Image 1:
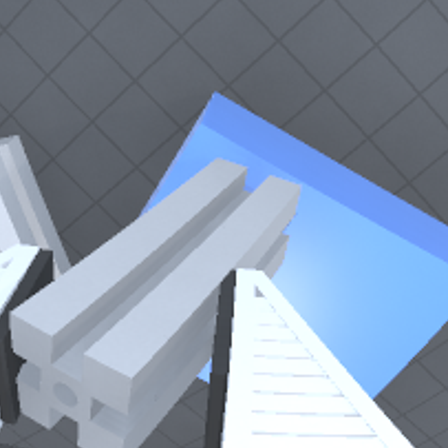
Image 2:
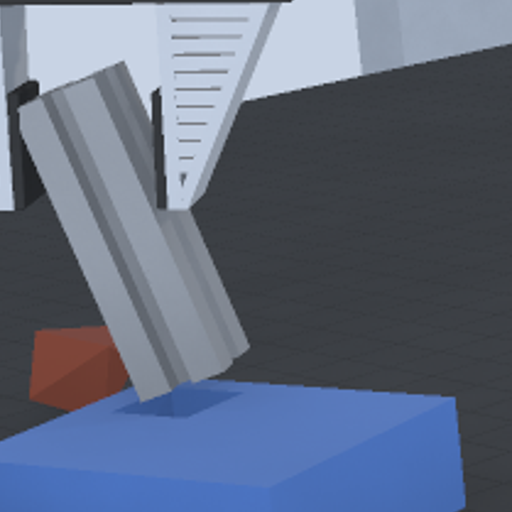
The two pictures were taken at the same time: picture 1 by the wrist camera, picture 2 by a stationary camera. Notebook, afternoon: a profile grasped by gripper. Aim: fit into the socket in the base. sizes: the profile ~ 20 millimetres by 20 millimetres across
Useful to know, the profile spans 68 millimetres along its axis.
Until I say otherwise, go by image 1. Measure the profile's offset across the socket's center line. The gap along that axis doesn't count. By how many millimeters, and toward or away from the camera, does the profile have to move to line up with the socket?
6.6 mm away from the camera.

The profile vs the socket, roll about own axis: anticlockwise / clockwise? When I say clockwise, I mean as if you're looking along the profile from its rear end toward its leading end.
anticlockwise

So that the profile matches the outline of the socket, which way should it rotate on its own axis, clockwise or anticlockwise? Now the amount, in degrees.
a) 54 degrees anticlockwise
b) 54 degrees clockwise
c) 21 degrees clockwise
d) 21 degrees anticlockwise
c

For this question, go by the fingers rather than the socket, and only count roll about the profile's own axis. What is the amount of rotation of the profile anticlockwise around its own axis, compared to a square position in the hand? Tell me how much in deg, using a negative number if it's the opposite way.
-6

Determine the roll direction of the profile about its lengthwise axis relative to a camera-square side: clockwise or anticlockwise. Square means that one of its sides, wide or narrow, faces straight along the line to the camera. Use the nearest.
anticlockwise

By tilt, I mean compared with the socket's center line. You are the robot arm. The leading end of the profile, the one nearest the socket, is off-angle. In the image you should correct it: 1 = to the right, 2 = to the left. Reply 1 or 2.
2
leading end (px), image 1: x=250, y=211
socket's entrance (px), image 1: x=236, y=224
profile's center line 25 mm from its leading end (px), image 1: x=201, y=262
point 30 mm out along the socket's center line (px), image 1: x=219, y=298
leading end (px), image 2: x=196, y=374
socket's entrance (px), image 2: x=177, y=402
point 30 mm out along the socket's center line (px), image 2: x=161, y=266
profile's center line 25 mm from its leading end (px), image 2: x=149, y=269
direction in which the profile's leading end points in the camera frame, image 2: [0.38, 0.91, 0.16]
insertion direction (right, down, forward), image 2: [0.09, 0.97, 0.21]
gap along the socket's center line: 0.0043 m
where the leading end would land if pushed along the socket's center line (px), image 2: x=198, y=393
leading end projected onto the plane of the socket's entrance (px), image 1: x=252, y=202
